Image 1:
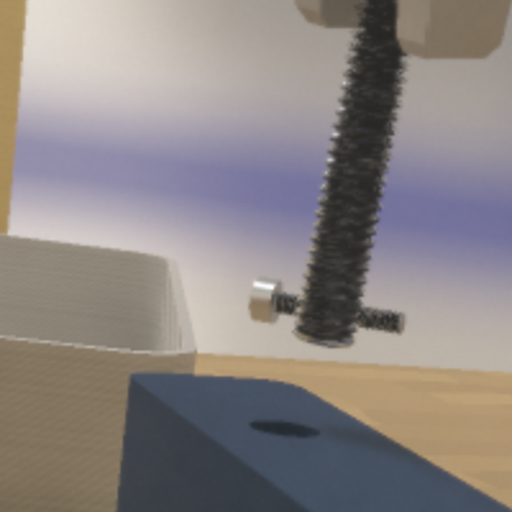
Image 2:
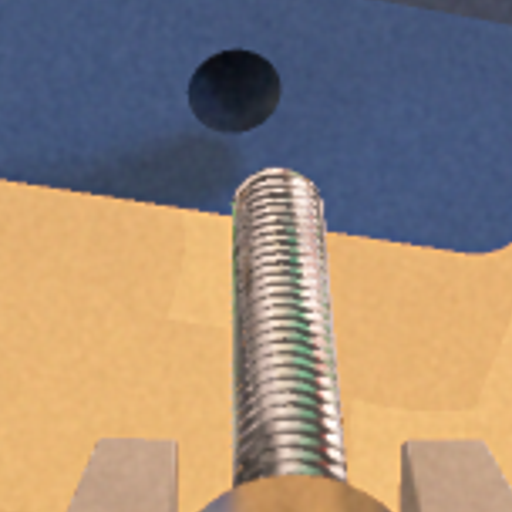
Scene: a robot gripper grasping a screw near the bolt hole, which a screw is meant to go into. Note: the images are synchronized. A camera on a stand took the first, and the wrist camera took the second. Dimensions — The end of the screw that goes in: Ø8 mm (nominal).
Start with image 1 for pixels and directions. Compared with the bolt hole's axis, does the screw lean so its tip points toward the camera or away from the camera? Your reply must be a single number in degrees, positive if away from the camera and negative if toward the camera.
+5

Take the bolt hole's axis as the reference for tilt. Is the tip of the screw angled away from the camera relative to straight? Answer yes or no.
yes

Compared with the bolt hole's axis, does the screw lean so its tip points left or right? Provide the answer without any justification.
Left

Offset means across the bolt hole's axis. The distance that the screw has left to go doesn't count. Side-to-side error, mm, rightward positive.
3.2 mm

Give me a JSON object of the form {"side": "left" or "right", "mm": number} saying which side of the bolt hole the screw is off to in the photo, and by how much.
{"side": "right", "mm": 3.2}

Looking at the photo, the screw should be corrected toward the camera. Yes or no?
Yes

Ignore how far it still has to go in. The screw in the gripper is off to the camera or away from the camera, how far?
Away from the camera, 5.5 mm.
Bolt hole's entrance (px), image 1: [284, 428]
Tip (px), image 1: [322, 339]
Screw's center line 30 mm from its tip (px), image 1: [371, 92]
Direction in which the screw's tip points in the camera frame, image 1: [-0.22, 0.93, 0.31]
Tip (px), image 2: [277, 204]
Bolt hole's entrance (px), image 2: [234, 91]
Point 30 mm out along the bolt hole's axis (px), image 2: [280, 271]
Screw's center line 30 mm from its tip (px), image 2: [286, 420]
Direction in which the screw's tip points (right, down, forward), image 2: [0.00, -0.44, 0.90]
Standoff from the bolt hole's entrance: 10.5 mm
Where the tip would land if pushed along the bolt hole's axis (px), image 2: [261, 147]
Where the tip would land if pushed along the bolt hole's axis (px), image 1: [312, 423]
